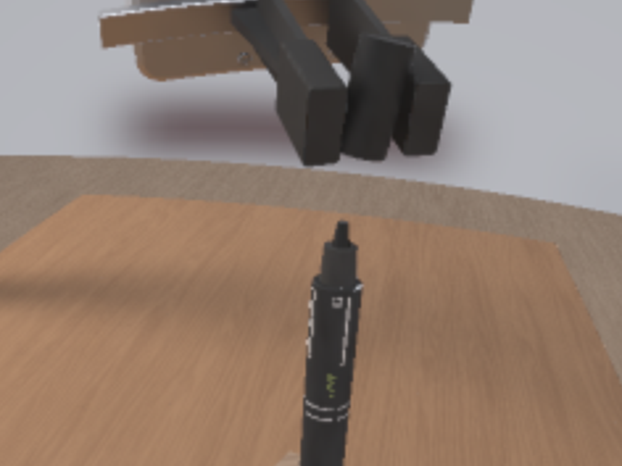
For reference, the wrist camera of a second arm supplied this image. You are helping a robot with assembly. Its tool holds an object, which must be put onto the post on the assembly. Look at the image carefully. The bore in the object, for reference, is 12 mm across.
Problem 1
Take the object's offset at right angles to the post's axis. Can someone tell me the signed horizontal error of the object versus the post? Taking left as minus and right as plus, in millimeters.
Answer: +2.5 mm

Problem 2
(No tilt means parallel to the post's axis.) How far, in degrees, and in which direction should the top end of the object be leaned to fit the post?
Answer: 7.9° to the left

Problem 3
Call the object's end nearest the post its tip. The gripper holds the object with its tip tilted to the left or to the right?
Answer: The tip is tilted to the left.

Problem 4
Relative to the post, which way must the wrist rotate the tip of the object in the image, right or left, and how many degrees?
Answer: Right, 7.9 degrees
